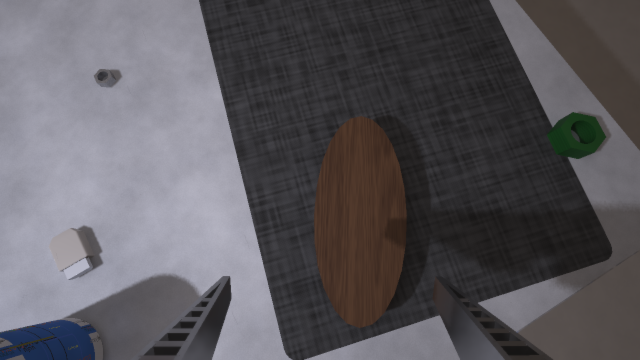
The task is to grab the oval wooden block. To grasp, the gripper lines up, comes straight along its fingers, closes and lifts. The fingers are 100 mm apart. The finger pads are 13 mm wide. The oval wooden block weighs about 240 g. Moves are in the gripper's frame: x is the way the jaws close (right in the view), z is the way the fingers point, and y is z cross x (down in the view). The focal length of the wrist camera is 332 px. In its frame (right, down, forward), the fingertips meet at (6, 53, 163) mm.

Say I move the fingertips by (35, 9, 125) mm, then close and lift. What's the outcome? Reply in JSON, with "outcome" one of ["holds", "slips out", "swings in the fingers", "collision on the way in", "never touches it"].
{"outcome": "holds"}

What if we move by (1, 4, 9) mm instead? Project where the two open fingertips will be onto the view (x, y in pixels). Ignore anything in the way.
(238, 283) and (429, 284)

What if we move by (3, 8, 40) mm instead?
(252, 260) and (415, 261)

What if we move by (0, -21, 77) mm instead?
(255, 196) and (399, 198)

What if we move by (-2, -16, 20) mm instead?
(234, 239) and (420, 240)

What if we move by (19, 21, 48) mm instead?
(280, 272) and (433, 272)

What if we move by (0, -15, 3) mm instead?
(230, 257) and (435, 258)

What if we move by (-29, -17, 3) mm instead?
(171, 252) and (377, 253)
